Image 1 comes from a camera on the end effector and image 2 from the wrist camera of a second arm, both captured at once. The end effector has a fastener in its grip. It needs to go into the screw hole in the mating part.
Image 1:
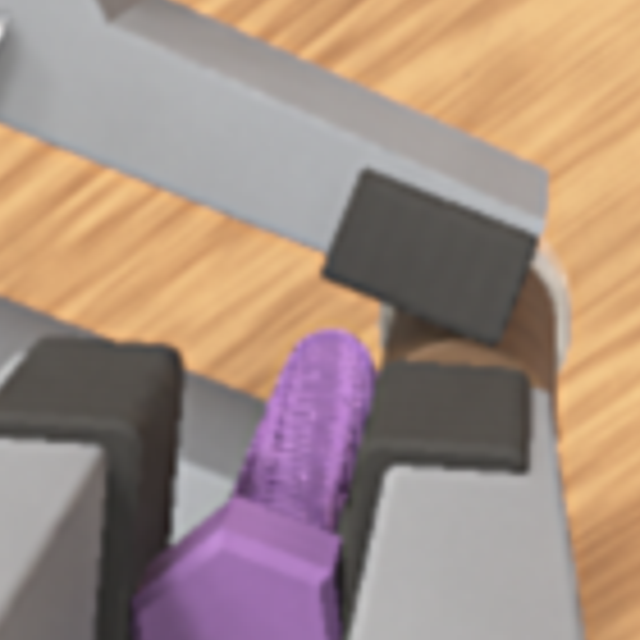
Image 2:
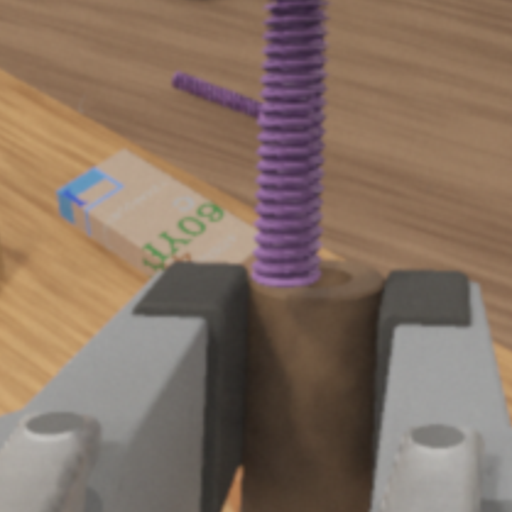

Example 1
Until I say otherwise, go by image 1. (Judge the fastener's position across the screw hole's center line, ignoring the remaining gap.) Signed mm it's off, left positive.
12 mm
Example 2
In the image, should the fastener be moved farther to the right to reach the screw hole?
Yes
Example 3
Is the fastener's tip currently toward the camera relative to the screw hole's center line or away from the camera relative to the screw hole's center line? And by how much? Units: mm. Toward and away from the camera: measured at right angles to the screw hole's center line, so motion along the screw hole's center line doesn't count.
toward, 4 mm
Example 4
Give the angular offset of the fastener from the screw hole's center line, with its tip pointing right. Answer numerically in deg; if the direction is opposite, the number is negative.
0
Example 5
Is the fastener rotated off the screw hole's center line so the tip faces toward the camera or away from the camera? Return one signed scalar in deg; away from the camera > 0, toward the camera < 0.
0
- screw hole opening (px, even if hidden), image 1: (460, 440)
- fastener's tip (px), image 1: (330, 373)
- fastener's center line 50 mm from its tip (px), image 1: (250, 611)
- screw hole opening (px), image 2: (318, 277)
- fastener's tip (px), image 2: (286, 278)
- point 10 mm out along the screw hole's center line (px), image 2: (321, 197)
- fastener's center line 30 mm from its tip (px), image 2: (296, 18)
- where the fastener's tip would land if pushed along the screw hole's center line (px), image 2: (285, 308)
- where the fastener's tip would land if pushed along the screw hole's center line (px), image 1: (334, 361)
